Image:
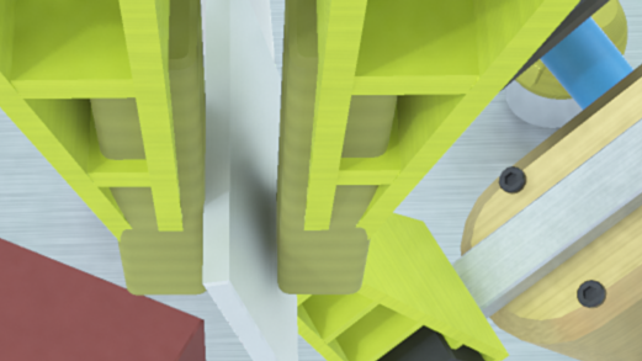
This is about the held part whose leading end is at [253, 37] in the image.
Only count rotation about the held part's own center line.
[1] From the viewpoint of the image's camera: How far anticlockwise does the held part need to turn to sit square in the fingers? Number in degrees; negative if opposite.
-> -15
